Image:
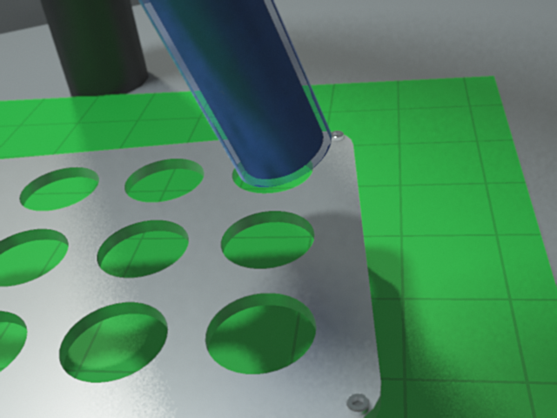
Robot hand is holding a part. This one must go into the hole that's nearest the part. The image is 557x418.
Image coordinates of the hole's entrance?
(267, 238)
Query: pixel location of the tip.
(285, 154)
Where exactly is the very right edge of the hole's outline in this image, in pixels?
(314, 231)
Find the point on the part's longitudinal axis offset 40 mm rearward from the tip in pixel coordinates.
(222, 28)
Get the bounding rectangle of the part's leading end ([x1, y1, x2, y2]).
[244, 124, 328, 186]
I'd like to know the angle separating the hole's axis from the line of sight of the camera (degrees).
53 degrees
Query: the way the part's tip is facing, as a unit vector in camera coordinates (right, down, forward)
[0.38, 0.69, 0.62]
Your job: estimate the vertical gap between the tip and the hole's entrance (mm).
28.4 mm
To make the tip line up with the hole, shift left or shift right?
left
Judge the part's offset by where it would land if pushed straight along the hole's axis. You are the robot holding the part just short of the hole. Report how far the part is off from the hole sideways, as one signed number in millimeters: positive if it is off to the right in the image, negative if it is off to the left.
+8.5 mm
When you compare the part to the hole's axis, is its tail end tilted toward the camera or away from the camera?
toward
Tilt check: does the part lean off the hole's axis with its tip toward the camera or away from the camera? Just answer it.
away
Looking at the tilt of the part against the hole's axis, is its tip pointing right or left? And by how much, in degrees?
right, 16 degrees
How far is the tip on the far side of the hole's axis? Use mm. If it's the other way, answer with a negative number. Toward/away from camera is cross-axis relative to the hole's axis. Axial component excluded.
-1.1
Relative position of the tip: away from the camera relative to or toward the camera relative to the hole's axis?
toward
